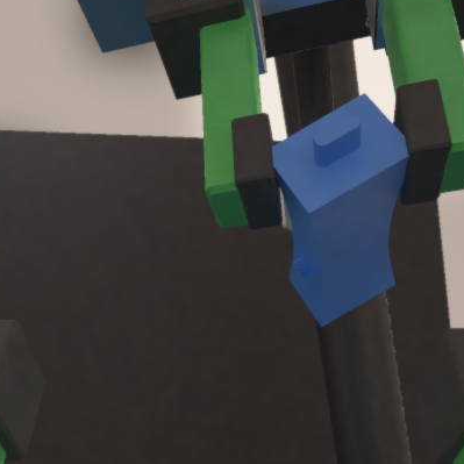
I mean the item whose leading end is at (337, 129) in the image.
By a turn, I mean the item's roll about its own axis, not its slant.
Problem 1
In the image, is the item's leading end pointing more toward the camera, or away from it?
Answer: Toward

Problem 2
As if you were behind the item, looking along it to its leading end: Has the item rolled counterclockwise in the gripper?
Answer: No

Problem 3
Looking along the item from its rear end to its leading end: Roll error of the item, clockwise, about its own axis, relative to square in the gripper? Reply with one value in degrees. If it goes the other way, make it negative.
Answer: 25
